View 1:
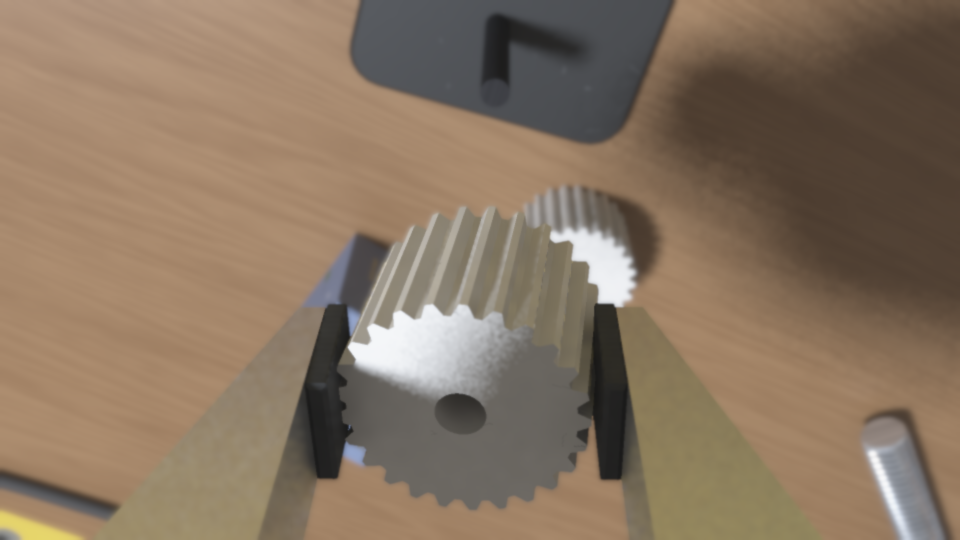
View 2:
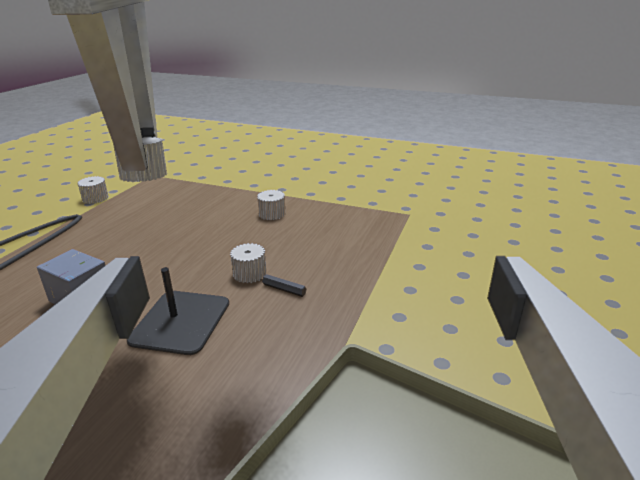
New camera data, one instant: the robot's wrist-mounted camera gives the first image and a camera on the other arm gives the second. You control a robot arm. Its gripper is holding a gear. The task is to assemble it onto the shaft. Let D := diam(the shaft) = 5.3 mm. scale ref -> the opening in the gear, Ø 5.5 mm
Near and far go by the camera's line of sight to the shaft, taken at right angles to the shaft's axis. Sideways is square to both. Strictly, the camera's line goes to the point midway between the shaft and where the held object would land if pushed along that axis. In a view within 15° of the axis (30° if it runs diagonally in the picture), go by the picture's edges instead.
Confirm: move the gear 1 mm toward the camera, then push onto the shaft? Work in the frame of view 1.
Not yet. Swing the gear's rear end 7° right, pivoting on its leading end. Then make that move, and push it straight on.
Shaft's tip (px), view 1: (494, 93)
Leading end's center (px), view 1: (488, 305)
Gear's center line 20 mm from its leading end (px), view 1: (461, 408)
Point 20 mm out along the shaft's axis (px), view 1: (493, 138)
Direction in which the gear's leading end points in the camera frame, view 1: [0.15, -0.52, 0.84]
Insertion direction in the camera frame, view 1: [0.03, -0.52, 0.85]
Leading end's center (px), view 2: (143, 176)
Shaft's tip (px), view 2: (164, 269)
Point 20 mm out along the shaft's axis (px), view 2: (159, 243)
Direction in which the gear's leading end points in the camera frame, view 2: [0.02, 0.92, 0.38]
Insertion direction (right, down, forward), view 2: [0.01, 0.87, 0.49]
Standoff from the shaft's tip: 67 mm
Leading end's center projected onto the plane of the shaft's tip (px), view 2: (162, 269)
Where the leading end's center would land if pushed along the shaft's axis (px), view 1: (495, 100)
